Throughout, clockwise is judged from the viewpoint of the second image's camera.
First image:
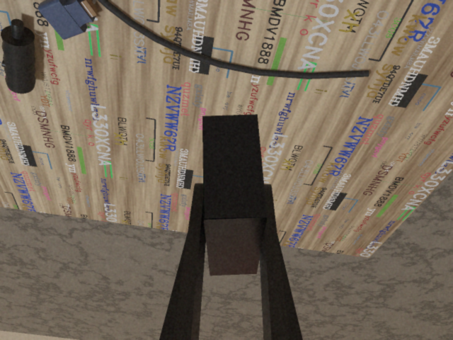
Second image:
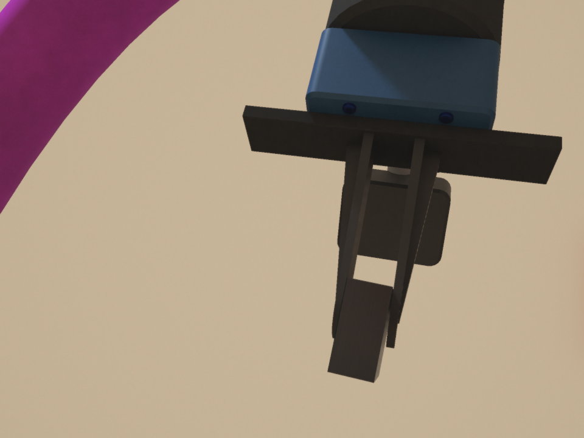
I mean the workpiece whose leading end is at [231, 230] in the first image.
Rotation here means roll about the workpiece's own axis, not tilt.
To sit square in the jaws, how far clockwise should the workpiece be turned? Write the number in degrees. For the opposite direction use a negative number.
-3
